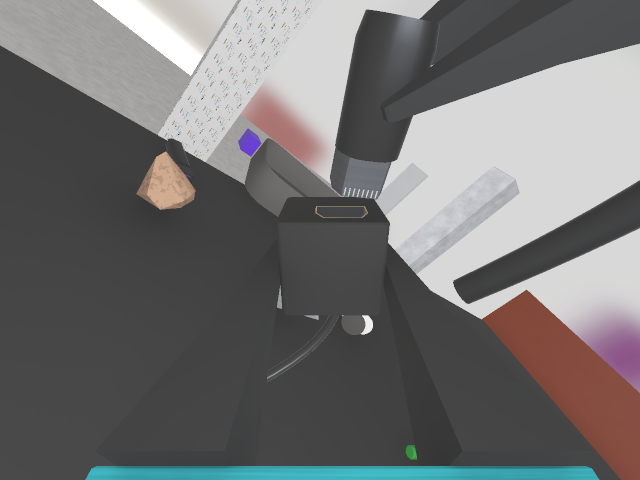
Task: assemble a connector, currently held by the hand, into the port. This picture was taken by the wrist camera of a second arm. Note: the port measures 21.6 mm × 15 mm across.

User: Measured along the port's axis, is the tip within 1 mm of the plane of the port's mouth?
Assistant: no
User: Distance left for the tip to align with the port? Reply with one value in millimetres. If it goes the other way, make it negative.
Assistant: 5.8
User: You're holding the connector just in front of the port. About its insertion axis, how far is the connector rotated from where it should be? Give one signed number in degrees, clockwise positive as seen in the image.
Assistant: -5.3°
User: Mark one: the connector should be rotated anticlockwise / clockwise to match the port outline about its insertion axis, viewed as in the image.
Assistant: clockwise
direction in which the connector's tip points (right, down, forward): [-0.15, 0.76, 0.63]
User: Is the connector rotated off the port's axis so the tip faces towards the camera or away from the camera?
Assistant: away
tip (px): (356, 188)
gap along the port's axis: 10.2 mm
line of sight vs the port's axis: 71.5°
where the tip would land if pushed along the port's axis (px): (354, 211)
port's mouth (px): (341, 211)
